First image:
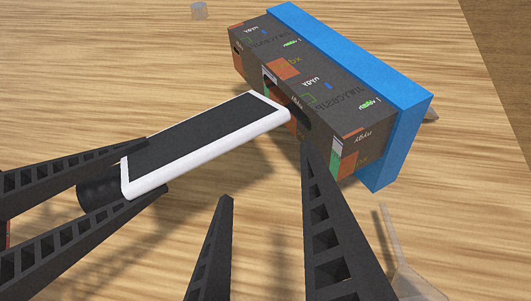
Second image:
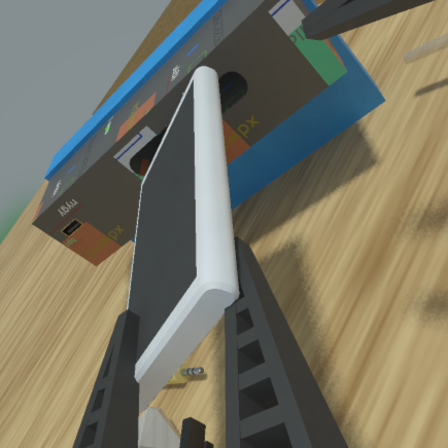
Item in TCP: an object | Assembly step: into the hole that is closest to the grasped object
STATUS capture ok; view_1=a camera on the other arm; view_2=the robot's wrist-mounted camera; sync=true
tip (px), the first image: (269, 102)
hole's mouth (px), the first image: (285, 100)
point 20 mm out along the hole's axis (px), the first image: (261, 111)
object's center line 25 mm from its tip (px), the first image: (239, 117)
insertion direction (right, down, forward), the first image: [0.87, -0.42, 0.26]
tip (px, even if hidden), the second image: (176, 134)
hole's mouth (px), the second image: (184, 128)
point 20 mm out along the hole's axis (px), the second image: (183, 152)
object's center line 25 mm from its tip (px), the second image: (175, 170)
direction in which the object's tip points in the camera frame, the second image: [0.01, -0.70, 0.72]
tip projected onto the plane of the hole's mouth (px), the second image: (177, 119)
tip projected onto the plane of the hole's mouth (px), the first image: (285, 95)

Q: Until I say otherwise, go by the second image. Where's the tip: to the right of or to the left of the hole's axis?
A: left

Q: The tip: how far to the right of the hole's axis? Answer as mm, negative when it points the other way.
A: -3.4

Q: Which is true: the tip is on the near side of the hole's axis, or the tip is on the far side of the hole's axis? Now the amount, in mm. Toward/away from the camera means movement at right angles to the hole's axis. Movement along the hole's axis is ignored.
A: 4.2 mm to the near side

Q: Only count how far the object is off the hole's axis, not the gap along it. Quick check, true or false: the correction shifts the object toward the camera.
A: False

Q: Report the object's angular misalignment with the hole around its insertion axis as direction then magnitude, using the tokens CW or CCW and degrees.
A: CCW 21

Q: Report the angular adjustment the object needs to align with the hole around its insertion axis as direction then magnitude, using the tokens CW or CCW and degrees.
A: CW 21

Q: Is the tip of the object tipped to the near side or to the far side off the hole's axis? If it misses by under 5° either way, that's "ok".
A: ok

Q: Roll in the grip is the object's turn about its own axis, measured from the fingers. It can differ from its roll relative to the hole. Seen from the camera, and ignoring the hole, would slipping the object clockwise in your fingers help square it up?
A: Yes

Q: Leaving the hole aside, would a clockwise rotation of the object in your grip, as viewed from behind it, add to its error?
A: No

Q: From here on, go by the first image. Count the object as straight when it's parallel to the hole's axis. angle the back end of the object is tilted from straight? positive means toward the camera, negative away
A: -2°

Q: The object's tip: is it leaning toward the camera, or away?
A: toward
